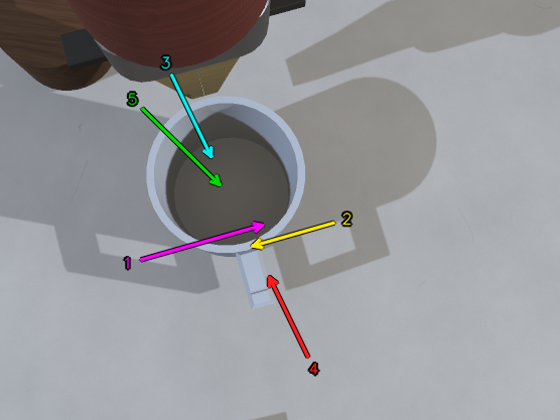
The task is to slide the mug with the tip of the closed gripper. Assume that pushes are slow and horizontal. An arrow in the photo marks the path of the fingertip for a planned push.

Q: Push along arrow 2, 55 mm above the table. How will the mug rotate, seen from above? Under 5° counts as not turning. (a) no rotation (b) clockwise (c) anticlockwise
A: b
